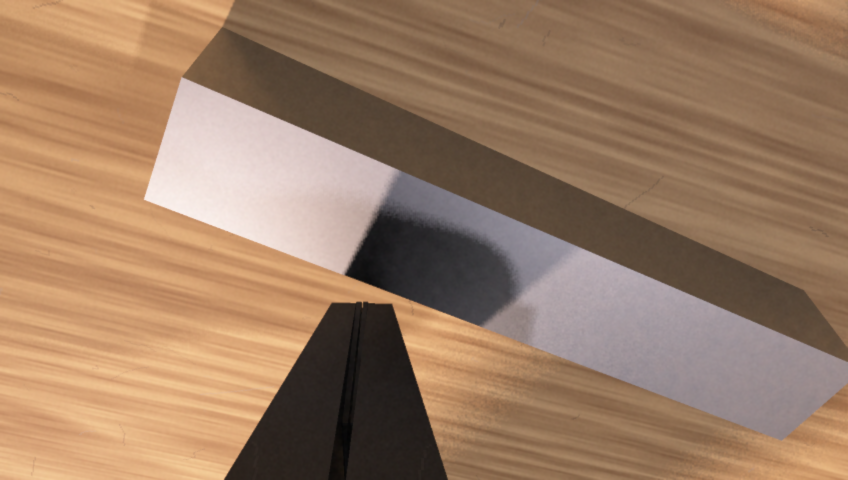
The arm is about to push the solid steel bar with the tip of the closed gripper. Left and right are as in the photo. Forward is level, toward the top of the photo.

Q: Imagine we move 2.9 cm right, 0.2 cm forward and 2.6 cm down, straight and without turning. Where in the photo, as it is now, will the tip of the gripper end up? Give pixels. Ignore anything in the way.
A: (500, 243)

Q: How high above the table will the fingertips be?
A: -1.1 cm

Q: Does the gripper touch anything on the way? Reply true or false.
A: true
